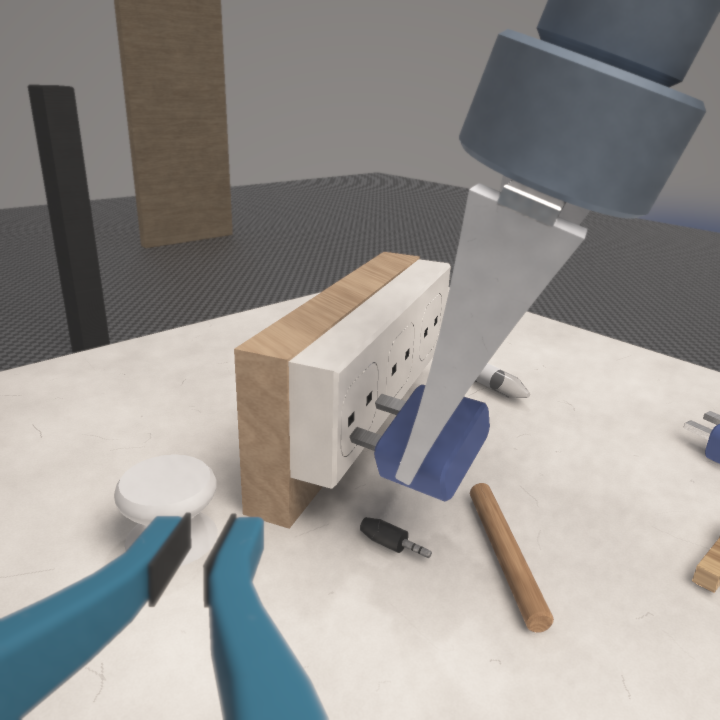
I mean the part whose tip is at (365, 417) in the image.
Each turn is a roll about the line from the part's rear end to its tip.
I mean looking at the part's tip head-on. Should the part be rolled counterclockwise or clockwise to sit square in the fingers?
Counterclockwise

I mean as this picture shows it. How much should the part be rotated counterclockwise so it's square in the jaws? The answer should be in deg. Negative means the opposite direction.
-21.6

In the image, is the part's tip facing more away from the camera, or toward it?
Away
